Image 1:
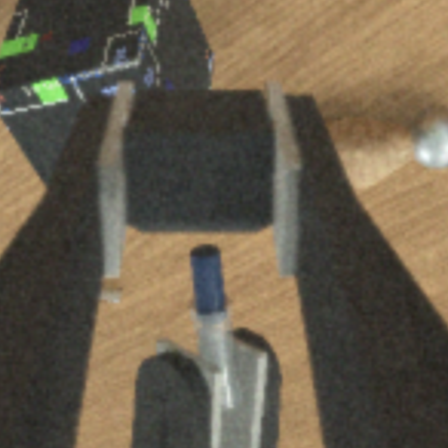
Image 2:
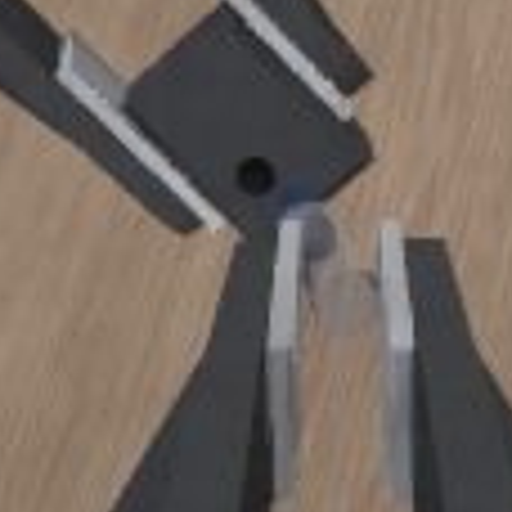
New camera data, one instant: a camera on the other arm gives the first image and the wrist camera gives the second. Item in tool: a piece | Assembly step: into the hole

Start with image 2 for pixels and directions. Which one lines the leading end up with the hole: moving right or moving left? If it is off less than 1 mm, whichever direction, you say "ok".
left

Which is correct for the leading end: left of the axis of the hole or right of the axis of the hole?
right

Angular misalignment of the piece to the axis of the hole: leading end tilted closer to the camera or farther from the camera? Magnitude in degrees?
0 degrees

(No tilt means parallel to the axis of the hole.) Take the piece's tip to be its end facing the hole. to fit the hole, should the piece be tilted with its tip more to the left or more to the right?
right

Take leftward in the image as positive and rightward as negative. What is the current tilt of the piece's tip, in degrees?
7°
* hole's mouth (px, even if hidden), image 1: (181, 196)
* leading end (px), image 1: (204, 251)
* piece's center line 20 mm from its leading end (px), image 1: (215, 345)
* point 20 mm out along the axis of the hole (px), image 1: (182, 303)
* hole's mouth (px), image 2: (255, 177)
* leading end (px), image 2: (296, 203)
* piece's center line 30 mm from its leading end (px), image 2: (343, 293)
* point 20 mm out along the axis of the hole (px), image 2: (256, 227)
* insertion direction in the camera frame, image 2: [-0.09, -0.22, 0.97]
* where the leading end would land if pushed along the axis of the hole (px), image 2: (292, 176)
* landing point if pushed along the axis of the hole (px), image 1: (205, 189)

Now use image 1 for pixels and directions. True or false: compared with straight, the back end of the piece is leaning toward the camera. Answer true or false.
false

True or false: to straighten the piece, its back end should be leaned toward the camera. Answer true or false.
true

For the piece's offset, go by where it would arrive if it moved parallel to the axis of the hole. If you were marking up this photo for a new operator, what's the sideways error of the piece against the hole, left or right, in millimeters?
Right, 3.9 mm

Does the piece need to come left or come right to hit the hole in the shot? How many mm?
Left, 3.9 mm
